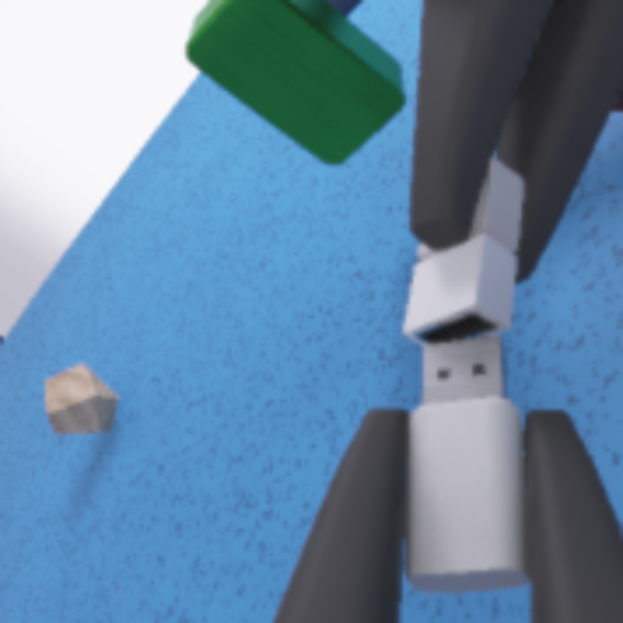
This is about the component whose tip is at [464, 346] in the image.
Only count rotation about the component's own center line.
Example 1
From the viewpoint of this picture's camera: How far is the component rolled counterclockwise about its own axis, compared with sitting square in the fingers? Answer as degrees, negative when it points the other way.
14
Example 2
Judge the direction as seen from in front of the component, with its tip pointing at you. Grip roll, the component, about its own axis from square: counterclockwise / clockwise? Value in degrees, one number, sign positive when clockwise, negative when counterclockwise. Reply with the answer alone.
14
